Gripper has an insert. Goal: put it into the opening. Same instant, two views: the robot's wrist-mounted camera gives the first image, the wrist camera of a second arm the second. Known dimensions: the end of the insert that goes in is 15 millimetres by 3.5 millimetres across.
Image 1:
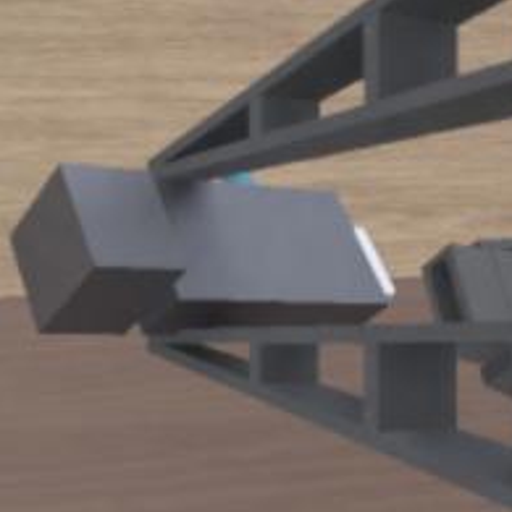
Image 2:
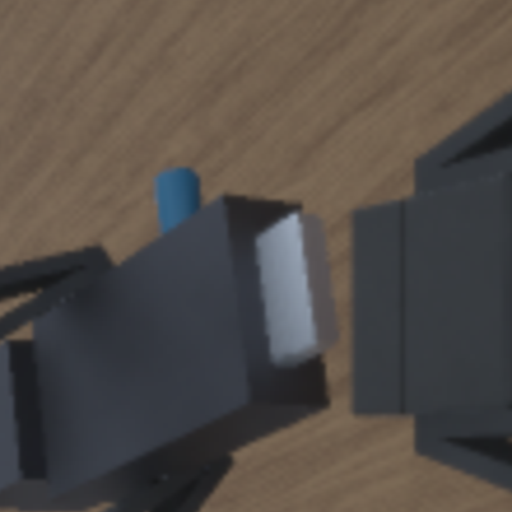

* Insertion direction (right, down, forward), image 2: [0.39, 0.00, -0.92]
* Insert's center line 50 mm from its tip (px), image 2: (82,409)
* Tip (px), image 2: (318,277)
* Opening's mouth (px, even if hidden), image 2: (385,314)
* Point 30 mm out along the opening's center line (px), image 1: (299,267)

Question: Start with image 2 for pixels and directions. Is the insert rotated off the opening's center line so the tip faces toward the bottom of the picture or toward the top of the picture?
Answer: Up

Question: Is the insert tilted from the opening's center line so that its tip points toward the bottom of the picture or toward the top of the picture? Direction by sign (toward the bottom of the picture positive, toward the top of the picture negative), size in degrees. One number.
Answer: -13
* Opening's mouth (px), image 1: (446,298)
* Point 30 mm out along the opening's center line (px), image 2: (231,334)
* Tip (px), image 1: (372,265)

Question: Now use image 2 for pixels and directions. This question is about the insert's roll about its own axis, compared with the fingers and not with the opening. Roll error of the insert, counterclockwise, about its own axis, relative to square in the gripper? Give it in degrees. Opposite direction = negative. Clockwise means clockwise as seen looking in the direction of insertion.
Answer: +31
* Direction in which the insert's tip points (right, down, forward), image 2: [0.46, -0.25, -0.85]
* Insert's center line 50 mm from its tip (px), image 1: (144,254)

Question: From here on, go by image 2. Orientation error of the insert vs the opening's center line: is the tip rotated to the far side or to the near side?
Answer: Far side
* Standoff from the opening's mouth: 13.5 mm
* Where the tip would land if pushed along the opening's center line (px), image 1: (436,279)
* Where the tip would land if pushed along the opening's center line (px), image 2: (394,263)
